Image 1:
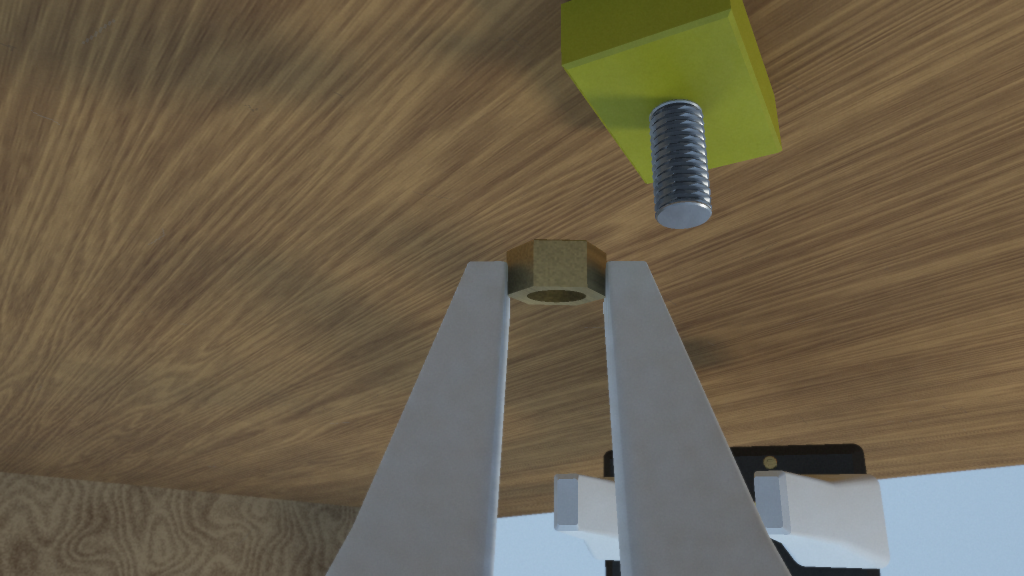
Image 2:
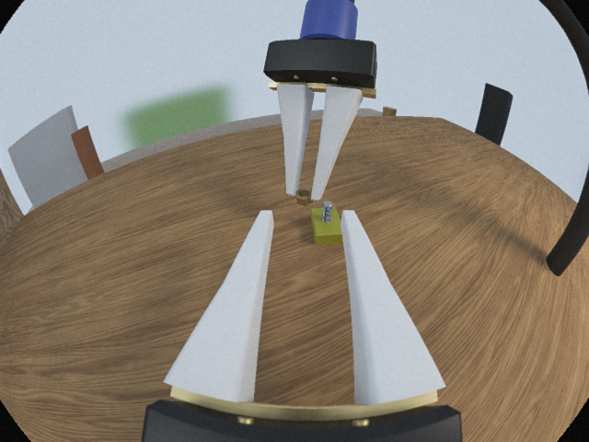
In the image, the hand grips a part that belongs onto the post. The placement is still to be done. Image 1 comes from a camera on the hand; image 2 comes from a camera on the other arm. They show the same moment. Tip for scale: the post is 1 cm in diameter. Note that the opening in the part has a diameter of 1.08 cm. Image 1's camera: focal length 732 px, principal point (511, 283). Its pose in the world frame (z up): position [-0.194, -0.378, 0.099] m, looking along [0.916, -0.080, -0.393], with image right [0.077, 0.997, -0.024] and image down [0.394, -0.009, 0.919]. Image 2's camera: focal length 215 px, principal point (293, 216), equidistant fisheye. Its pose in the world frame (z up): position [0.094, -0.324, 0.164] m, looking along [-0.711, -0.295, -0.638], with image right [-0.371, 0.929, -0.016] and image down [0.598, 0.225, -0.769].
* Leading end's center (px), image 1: (556, 251)
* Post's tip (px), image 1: (683, 217)
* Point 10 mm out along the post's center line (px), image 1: (687, 269)
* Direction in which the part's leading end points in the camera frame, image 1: [0.02, -0.97, 0.22]
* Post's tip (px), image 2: (327, 203)
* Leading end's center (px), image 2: (304, 199)
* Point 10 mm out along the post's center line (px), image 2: (328, 195)
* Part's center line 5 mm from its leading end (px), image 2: (304, 196)
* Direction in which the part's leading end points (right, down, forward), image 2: [0.09, 0.65, 0.75]
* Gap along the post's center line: 3.1 mm
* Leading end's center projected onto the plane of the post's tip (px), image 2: (304, 202)
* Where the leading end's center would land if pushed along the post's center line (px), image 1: (556, 236)
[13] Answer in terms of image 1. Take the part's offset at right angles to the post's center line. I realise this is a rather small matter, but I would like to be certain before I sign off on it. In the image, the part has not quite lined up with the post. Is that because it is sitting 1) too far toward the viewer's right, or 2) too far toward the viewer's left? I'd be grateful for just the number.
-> 2
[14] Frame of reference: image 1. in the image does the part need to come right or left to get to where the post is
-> right
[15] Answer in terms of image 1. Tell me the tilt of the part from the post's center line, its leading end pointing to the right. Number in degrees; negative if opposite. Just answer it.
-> 1.1
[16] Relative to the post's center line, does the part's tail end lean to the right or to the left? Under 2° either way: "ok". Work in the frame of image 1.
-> ok
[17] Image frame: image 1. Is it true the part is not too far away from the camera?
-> No
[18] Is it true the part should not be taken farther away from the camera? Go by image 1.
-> Yes
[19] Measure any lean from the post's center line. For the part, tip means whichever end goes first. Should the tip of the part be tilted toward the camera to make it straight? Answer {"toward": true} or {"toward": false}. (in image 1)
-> {"toward": false}
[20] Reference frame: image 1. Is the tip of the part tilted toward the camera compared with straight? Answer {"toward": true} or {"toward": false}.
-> {"toward": true}
